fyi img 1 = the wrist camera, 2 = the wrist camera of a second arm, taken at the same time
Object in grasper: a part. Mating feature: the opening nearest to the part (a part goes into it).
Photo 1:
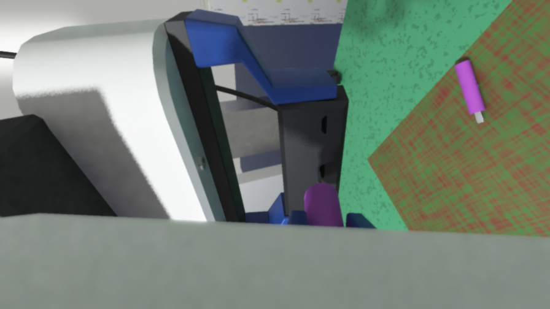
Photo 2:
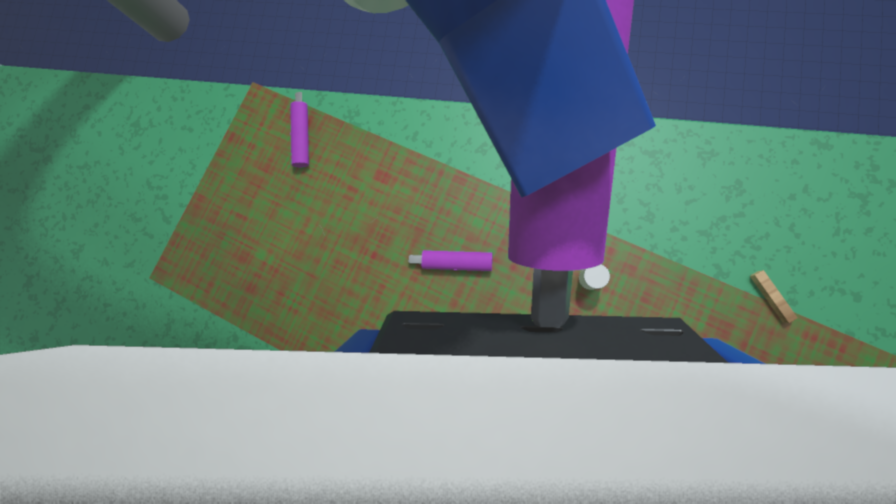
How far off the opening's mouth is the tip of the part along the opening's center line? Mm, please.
1.6 mm
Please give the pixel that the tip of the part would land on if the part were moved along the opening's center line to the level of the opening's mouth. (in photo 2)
[549, 333]
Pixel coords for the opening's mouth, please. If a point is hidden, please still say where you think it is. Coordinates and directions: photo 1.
[322, 171]
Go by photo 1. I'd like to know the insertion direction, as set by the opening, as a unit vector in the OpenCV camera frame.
[0.04, -0.61, 0.79]
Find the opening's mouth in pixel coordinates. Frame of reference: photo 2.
[542, 329]
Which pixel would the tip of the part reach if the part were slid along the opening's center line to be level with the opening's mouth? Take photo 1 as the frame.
[318, 173]
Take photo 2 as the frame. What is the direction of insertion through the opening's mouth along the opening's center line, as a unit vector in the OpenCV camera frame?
[-0.01, 0.95, 0.31]
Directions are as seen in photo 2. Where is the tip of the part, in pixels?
[549, 325]
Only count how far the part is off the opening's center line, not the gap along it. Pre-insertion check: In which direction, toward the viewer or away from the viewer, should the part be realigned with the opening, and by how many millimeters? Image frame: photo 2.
Away from the viewer, 1.3 mm
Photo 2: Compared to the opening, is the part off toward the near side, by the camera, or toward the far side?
Toward the near side, 1.3 mm.
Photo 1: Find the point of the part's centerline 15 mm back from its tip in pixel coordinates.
[321, 202]
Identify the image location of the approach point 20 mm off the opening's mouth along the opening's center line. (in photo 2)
[550, 223]
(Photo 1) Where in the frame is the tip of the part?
[318, 175]
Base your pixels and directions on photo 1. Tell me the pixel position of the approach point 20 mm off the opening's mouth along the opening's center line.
[326, 208]
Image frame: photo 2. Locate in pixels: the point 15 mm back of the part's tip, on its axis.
[556, 245]
